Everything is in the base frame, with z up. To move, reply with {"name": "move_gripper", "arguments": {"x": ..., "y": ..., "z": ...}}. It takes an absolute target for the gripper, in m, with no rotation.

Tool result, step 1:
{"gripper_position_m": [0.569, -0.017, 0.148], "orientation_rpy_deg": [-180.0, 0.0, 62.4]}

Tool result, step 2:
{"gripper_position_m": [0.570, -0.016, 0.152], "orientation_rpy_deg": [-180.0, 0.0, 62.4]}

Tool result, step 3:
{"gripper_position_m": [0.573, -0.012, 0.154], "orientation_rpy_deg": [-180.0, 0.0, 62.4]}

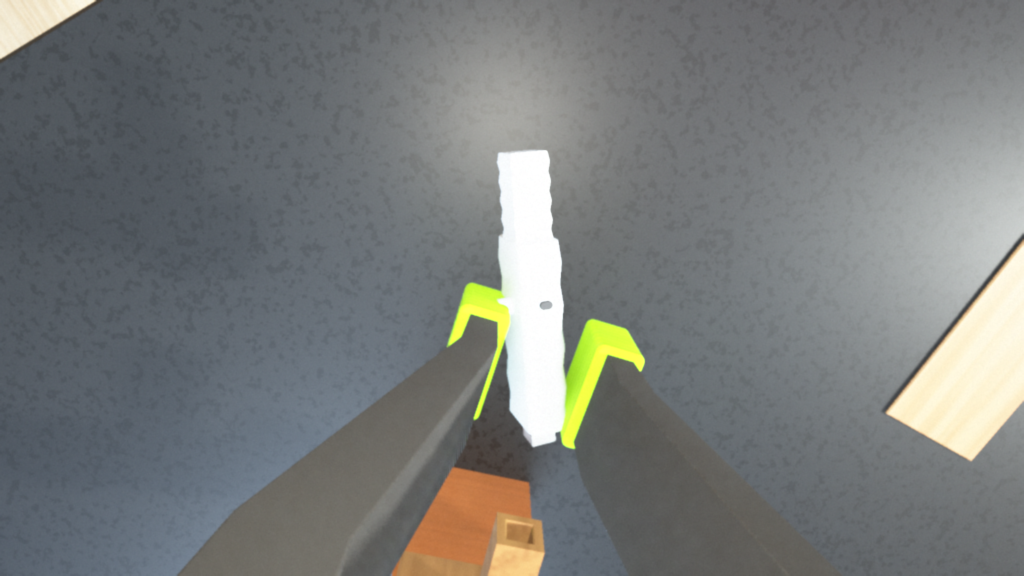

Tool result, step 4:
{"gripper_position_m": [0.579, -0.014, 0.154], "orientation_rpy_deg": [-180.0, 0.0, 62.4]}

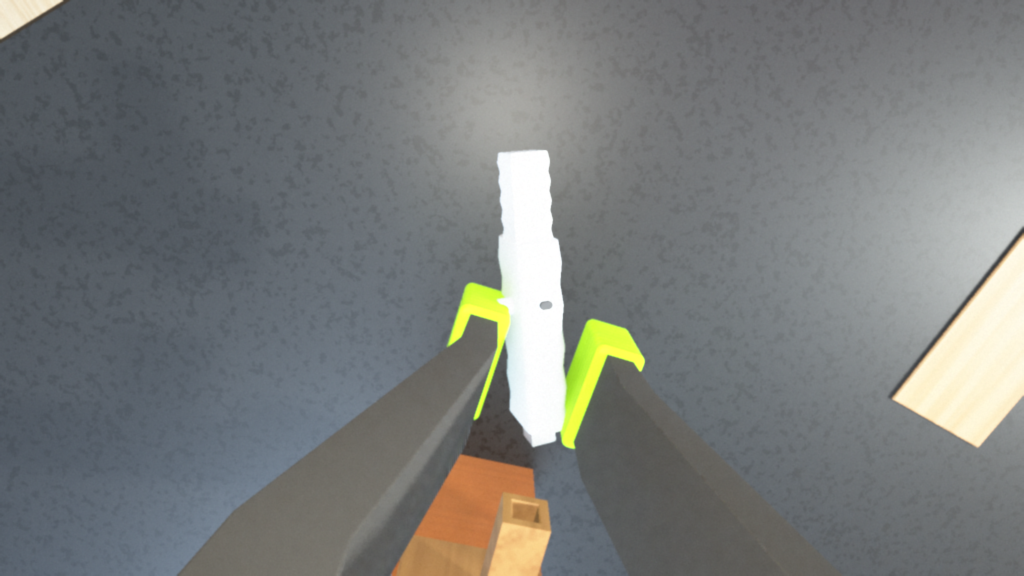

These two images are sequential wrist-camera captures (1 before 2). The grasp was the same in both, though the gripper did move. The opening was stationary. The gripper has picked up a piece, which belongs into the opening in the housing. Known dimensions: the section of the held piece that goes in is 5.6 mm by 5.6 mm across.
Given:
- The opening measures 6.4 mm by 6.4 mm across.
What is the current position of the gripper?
[0.579, -0.014, 0.154]
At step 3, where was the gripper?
[0.573, -0.012, 0.154]
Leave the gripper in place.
{"name": "move_gripper", "arguments": {"x": 0.579, "y": -0.014, "z": 0.154}}
